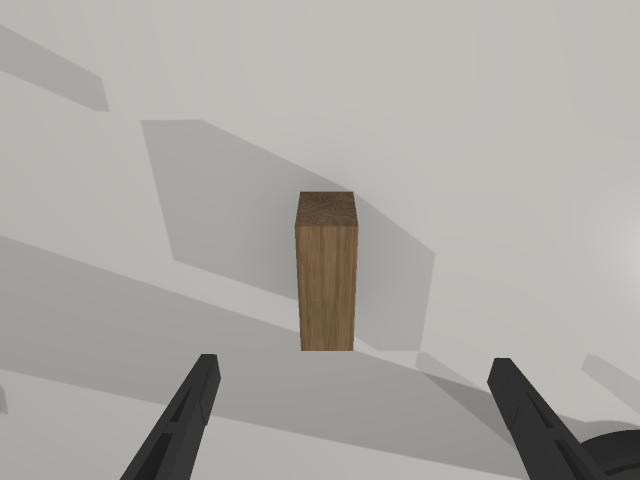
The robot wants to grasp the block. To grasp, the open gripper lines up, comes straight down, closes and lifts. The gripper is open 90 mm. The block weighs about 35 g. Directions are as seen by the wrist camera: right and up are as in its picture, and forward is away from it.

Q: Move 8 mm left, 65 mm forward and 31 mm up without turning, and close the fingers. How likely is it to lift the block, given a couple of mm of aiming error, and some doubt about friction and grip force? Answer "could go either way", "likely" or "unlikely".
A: likely

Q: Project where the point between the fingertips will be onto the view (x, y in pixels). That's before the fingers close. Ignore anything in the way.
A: (326, 262)

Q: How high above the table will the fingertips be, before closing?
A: 6 mm
